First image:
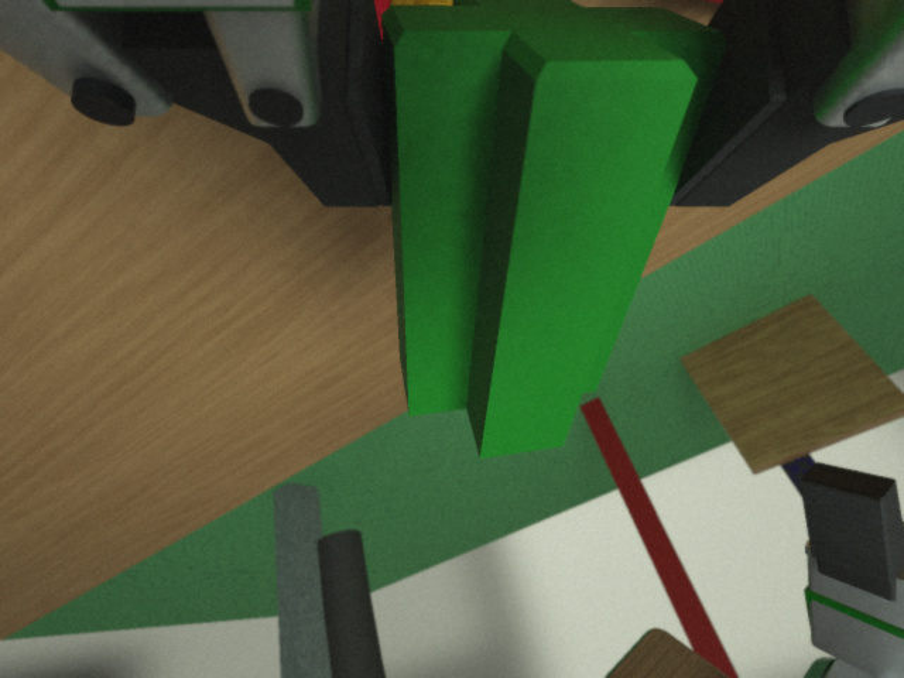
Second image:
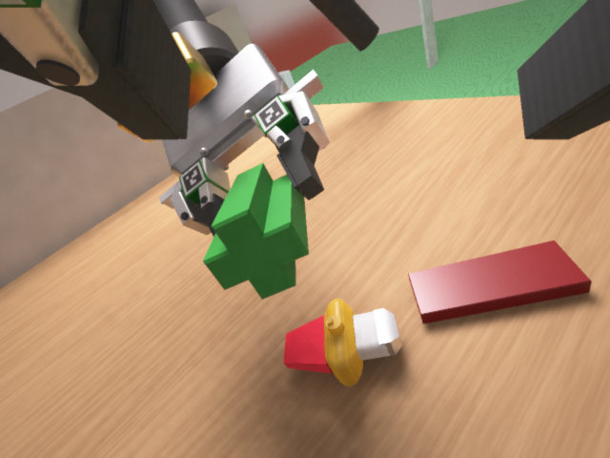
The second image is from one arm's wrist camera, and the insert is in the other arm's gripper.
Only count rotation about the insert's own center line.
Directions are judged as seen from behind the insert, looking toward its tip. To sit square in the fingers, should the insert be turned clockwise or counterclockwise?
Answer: clockwise
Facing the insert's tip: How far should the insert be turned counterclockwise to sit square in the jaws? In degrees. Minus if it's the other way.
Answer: 11
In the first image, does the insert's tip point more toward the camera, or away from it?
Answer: away
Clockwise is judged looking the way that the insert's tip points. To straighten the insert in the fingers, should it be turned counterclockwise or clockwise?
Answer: clockwise
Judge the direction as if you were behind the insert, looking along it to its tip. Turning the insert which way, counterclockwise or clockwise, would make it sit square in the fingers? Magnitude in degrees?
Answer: clockwise, 11°
